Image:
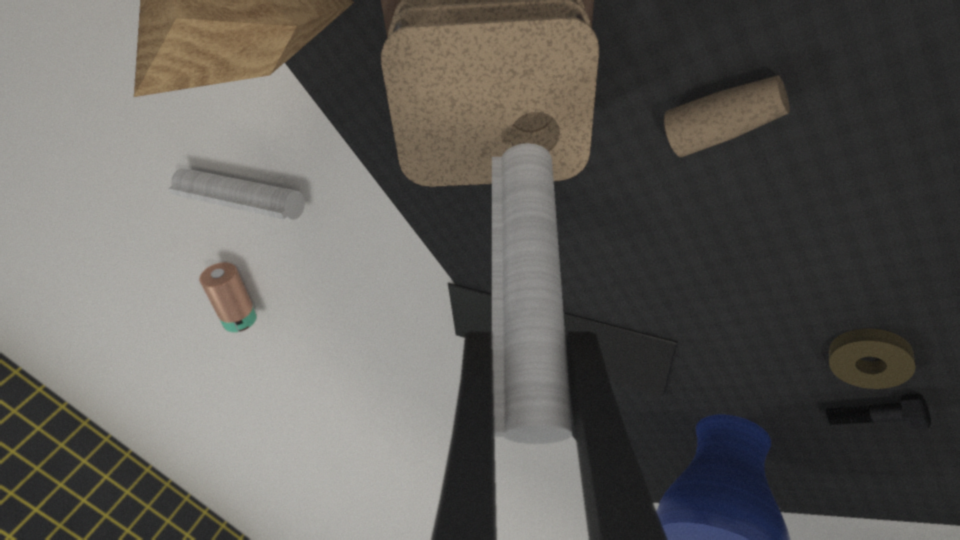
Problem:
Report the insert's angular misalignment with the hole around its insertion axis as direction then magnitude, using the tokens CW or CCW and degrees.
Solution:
CW 3
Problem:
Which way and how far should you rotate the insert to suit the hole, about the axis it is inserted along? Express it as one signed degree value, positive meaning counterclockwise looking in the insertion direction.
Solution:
+3°
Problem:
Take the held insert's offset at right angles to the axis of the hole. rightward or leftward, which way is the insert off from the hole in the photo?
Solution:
leftward
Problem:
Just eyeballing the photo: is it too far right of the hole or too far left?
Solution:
It's too far left.
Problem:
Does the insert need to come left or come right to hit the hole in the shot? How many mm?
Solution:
Right, 4 mm
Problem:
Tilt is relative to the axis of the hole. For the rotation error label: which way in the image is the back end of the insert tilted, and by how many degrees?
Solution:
Left, 3°
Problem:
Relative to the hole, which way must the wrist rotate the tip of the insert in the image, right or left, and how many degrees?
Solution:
Left, 3 degrees
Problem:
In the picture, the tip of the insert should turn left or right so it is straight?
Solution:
left
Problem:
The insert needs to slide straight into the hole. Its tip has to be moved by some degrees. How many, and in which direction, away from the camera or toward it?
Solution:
15 degrees, away from the camera.
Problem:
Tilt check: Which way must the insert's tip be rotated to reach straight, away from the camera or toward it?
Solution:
The tip must be rotated 15° away from the camera.
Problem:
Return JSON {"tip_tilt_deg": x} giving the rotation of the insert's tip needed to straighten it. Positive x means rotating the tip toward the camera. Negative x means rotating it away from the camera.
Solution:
{"tip_tilt_deg": -15}
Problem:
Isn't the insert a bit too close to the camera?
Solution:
No
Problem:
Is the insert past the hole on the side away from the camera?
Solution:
Yes
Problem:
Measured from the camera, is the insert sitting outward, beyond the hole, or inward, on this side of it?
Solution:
Outward
